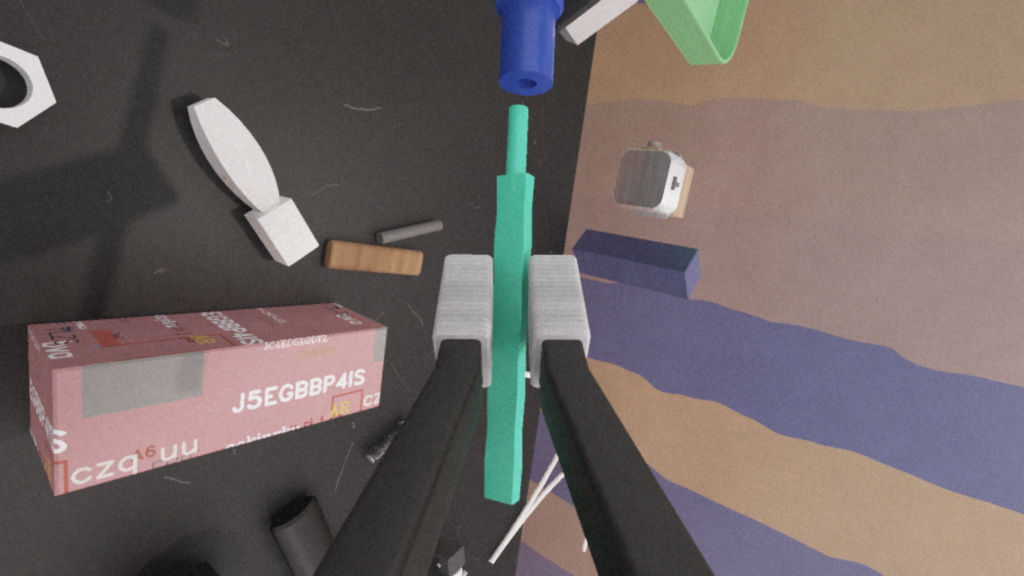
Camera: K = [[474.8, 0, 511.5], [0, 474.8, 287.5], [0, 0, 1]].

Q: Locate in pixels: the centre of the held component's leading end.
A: [518, 108]
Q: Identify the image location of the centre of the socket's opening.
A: [525, 83]
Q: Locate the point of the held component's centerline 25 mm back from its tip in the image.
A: [513, 231]
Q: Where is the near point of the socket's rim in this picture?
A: [526, 78]
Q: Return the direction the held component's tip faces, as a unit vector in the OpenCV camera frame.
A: [0.04, -1.00, 0.03]
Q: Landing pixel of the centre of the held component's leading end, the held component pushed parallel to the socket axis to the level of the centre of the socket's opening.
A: [519, 84]
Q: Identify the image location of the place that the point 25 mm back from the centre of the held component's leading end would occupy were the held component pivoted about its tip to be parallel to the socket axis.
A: [513, 231]
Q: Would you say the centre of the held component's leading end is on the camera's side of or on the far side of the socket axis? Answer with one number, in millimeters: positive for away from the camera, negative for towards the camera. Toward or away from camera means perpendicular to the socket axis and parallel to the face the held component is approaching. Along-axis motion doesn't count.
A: 0.4
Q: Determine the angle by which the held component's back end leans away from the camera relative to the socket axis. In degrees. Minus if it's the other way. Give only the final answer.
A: 0.0
